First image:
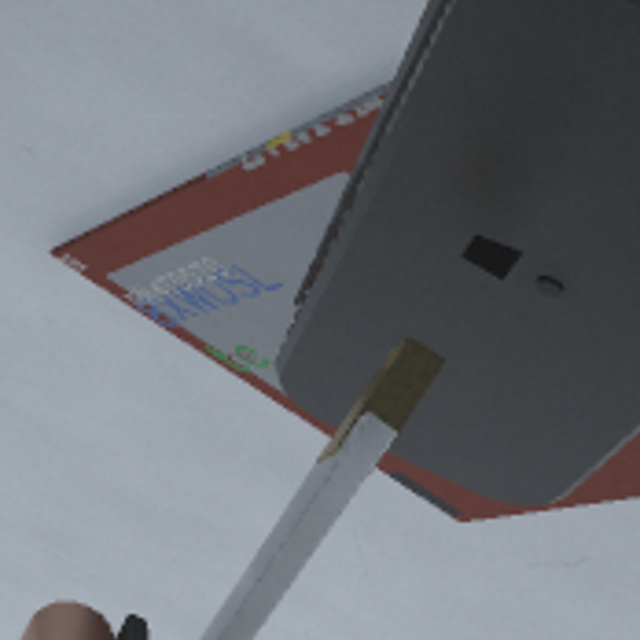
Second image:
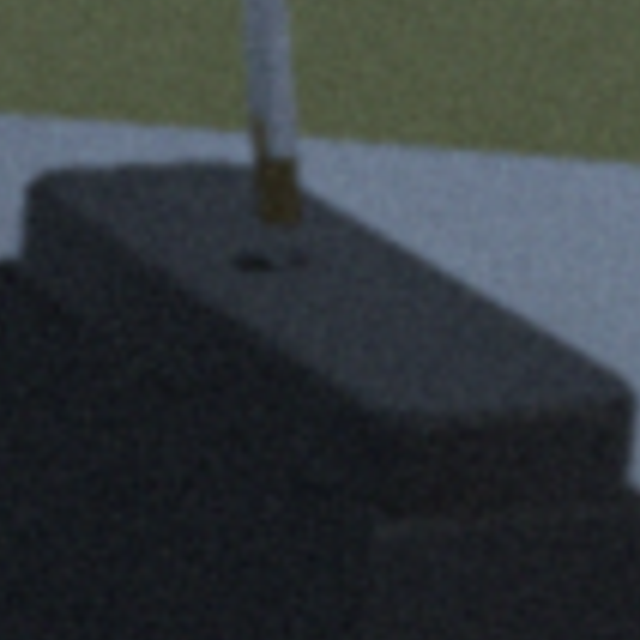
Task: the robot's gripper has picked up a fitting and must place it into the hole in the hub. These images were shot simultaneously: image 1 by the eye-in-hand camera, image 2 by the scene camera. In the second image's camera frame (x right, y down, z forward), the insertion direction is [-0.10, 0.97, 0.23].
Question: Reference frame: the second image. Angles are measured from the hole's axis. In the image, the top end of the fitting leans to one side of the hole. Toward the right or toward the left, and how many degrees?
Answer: Toward the left, 9°

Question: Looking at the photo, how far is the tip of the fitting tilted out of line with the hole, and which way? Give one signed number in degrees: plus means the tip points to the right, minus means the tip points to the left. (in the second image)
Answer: 9°

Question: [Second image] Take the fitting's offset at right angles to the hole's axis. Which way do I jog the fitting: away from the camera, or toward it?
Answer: away

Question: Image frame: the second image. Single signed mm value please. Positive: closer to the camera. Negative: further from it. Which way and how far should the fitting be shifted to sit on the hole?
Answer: -6.1

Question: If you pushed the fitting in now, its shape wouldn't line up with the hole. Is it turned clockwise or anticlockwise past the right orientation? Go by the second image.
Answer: It's turned clockwise past it.

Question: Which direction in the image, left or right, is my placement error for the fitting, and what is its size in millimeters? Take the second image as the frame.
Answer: Right, 1.7 mm

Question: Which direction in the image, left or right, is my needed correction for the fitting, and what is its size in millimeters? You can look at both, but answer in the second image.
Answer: Left, 1.7 mm

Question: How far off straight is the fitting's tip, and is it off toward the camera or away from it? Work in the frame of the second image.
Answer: 5°, away from the camera

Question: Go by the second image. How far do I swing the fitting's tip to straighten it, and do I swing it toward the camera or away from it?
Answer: 5°, toward the camera
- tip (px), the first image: (417, 354)
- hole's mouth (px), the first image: (490, 256)
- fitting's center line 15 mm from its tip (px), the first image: (302, 526)
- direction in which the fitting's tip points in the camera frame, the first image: [0.56, -0.77, 0.32]
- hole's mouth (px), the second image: (255, 264)
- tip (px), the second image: (278, 219)
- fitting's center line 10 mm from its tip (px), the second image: (271, 112)
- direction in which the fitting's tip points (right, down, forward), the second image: [0.05, 0.95, 0.31]
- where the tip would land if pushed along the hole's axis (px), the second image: (272, 285)
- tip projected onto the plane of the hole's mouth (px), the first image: (448, 281)
